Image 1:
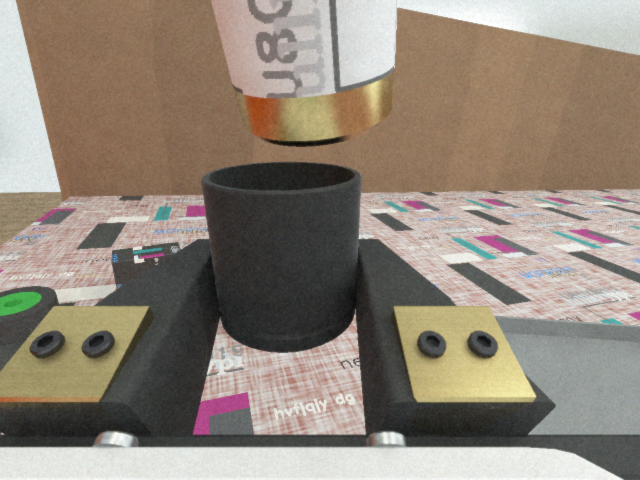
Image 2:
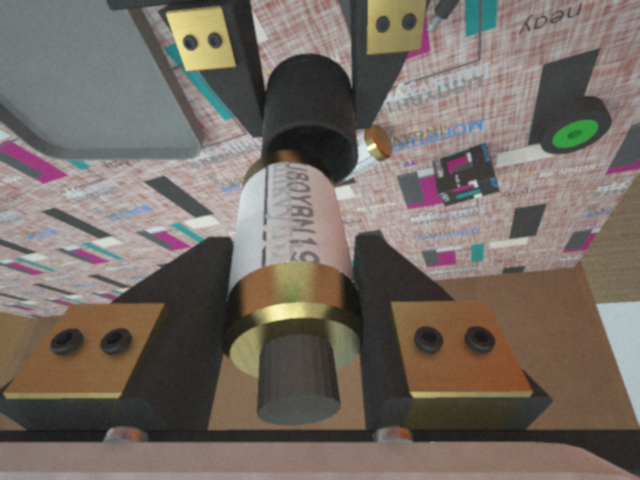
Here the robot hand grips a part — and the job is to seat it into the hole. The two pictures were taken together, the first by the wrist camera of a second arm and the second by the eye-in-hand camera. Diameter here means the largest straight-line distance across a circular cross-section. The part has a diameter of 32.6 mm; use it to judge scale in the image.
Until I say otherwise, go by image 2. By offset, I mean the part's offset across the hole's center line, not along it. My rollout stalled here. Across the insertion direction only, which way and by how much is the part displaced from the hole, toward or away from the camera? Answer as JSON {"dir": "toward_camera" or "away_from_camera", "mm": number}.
{"dir": "away_from_camera", "mm": 1.8}

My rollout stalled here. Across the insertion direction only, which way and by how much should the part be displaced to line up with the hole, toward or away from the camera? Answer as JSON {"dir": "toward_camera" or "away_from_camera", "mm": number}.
{"dir": "toward_camera", "mm": 1.8}

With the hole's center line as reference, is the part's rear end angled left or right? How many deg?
right, 3 degrees

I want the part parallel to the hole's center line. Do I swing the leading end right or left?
right

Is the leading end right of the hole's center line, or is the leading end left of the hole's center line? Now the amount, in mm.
left, 7.9 mm

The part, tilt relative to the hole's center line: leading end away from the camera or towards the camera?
away

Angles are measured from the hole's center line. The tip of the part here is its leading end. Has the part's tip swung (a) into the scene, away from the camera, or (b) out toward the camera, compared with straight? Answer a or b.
a

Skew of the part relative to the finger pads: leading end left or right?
left

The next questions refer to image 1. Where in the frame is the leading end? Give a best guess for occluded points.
(317, 119)

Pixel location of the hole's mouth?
(283, 173)

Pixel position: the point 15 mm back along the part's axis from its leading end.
(309, 41)

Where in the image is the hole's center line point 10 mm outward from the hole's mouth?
(281, 128)

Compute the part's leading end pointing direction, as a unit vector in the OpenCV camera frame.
[0.10, 0.76, 0.64]

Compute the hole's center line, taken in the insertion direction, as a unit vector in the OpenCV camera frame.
[0.00, 0.92, 0.38]

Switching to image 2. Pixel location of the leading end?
(288, 188)

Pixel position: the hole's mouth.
(310, 160)

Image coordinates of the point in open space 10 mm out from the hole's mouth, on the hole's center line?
(310, 181)

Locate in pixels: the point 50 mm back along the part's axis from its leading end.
(294, 302)

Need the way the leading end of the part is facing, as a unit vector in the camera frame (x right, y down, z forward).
[-0.10, -0.69, 0.72]

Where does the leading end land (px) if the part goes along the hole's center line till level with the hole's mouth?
(289, 163)

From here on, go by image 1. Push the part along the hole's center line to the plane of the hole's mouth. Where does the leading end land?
(317, 173)
